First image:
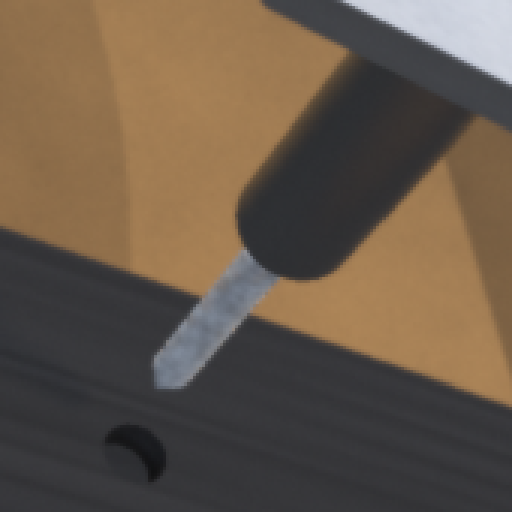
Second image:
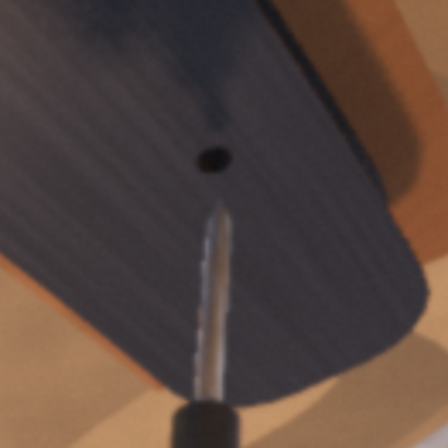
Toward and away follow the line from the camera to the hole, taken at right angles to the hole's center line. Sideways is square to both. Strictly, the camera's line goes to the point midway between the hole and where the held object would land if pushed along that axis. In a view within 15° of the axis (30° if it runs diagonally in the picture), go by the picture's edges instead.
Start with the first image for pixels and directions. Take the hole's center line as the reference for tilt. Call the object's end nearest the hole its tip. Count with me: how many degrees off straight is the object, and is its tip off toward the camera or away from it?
16.0 degrees, away from the camera.
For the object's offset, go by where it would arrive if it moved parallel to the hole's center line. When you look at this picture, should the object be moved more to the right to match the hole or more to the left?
right
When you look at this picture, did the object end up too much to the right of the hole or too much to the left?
left
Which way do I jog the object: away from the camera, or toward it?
away
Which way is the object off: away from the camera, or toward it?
toward
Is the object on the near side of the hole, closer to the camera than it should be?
Yes
